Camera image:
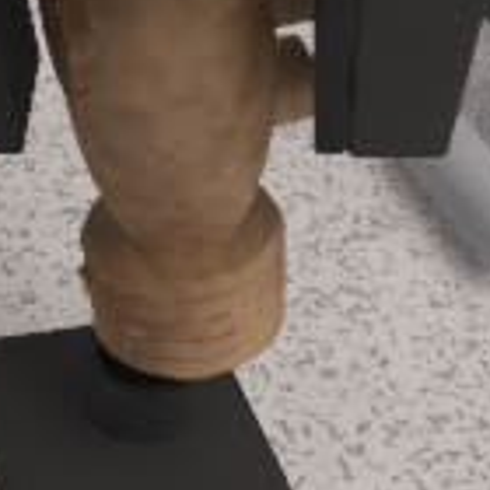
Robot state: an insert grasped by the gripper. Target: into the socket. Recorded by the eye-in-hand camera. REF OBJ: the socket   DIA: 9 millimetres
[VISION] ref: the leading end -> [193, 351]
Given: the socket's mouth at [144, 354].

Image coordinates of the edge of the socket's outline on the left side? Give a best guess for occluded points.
[98, 346]
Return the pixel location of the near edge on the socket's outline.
[138, 386]
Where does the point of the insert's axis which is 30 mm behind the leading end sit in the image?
[171, 79]
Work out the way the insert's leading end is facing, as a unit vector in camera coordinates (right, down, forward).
[0.00, 0.68, 0.73]
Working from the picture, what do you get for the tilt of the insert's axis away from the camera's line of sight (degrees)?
45°
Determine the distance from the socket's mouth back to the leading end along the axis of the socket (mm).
1.7 mm
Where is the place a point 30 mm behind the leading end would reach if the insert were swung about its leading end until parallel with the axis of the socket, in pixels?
[241, 83]
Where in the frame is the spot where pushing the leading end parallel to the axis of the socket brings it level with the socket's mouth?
[191, 363]
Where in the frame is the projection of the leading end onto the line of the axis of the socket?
[145, 342]
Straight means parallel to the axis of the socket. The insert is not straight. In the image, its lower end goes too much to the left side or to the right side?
right
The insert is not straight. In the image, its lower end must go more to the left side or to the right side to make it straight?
left
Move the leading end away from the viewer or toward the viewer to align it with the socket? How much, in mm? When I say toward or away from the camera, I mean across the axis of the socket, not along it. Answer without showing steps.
Away, 0.2 mm
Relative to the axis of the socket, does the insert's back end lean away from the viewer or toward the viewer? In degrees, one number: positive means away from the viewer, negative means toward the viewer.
-1
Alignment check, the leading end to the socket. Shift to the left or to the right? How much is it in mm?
Left, 4.7 mm
